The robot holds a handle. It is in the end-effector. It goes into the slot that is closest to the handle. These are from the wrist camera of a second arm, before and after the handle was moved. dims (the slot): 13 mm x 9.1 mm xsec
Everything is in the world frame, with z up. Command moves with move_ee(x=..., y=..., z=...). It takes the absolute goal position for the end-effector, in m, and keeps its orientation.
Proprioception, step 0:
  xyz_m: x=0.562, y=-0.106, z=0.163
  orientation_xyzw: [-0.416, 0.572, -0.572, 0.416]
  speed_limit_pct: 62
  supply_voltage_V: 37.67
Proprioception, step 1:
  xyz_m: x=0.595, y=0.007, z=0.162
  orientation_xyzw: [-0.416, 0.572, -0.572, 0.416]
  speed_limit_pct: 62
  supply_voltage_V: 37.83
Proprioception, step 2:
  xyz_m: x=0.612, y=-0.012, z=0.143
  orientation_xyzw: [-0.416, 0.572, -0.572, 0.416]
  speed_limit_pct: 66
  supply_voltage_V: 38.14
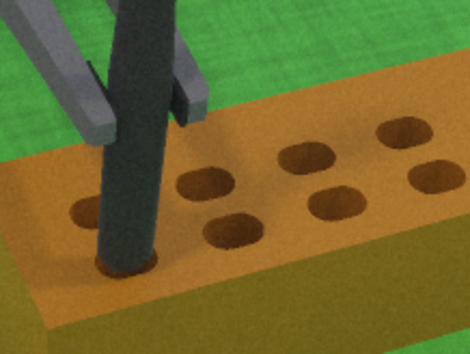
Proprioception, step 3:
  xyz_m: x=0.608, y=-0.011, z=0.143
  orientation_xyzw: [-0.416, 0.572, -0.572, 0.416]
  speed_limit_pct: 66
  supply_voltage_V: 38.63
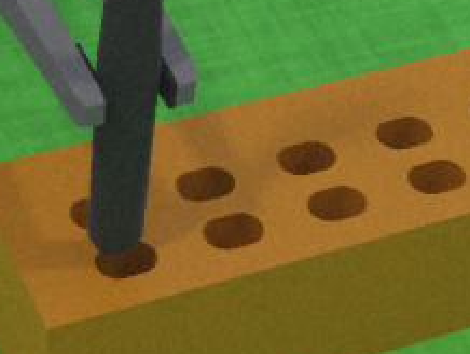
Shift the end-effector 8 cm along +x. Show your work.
Now at x=0.608, y=-0.011, z=0.143
Move by x=0.080, y=0.000, z=0.000
x: 0.608 + 0.080 = 0.688
y: -0.011 + 0.000 = -0.011
z: 0.143 + 0.000 = 0.143
Answer: move_ee(x=0.688, y=-0.011, z=0.143)
